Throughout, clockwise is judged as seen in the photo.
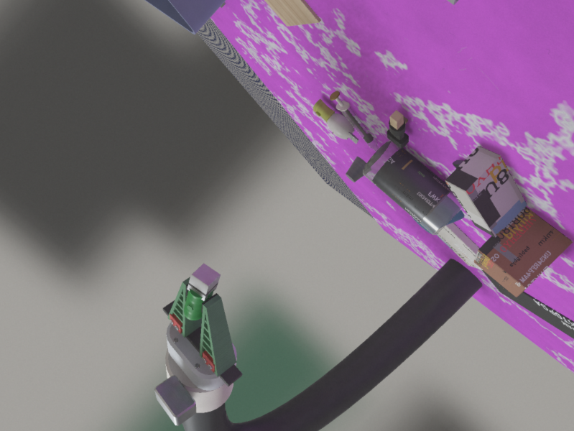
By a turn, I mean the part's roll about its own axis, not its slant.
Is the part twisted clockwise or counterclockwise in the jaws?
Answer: Counterclockwise
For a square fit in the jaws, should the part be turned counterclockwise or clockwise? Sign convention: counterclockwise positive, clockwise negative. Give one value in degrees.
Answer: -14
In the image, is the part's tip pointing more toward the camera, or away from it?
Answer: Toward
